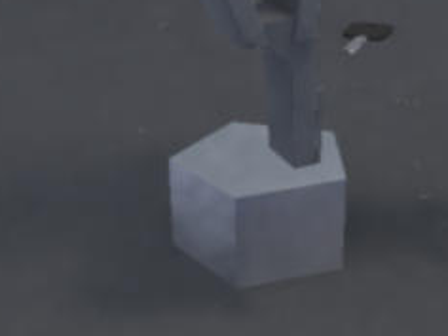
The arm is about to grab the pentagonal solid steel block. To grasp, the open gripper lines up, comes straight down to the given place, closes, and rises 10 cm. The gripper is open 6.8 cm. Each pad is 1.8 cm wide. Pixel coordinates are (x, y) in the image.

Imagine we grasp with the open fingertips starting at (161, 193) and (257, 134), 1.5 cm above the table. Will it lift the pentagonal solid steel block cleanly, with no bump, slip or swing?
No
